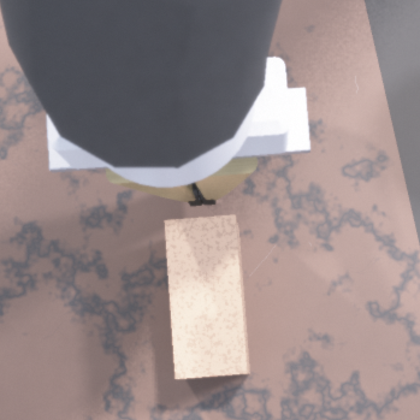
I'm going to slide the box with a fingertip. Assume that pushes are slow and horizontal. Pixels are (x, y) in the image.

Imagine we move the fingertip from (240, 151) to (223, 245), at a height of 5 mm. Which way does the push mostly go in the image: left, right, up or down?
down

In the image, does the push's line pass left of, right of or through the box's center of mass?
Through it

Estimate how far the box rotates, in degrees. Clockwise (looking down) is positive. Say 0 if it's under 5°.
0
